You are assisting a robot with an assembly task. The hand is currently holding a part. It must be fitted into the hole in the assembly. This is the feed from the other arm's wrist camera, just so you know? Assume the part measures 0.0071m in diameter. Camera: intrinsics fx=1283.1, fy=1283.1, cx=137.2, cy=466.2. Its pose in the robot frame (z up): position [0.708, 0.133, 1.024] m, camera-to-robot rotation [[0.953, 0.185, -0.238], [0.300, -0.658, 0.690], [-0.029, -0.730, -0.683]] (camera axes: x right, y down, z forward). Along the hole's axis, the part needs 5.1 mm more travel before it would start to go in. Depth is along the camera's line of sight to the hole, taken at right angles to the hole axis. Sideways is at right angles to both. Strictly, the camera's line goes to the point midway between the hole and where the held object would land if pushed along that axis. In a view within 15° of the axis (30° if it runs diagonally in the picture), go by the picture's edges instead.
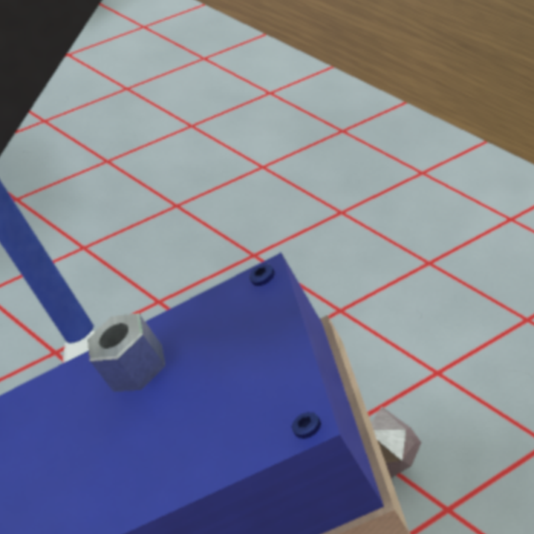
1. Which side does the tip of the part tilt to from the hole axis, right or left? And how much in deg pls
left, 3°

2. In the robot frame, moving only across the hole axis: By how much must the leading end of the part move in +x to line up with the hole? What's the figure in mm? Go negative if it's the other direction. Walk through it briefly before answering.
Move right ≈ 5.5 mm, along [0.66, 0.61, 0.44]
Move away from the camera ≈ -1.3 mm, along [-0.62, 0.77, -0.14]
x: 5.5 × 0.66 + -1.3 × -0.62 = 4.4 mm
Final answer: 4.4

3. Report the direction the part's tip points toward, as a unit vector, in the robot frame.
[0.45, 0.05, -0.89]

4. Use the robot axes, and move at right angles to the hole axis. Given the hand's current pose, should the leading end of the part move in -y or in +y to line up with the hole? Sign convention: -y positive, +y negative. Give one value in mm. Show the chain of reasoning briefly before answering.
Move right ≈ 5.5 mm, along [0.66, 0.61, 0.44]
Move away from the camera ≈ -1.3 mm, along [-0.62, 0.77, -0.14]
y: 5.5 × 0.61 + -1.3 × 0.77 = 2.4 mm
Final answer: -2.4

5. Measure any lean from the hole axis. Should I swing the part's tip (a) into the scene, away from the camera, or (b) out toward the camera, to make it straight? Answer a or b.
a

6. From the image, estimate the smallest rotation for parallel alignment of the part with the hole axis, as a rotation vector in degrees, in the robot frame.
[7, 1, 3]

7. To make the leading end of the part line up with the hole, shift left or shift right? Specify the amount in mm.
right, 5.5 mm

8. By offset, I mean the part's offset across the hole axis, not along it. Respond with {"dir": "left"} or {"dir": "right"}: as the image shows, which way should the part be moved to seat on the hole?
{"dir": "right"}
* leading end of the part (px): [79, 332]
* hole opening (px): [113, 335]
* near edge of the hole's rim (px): [119, 343]
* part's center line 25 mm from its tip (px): [19, 241]
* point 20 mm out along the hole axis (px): [66, 271]
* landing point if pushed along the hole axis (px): [91, 348]
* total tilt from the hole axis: 7°
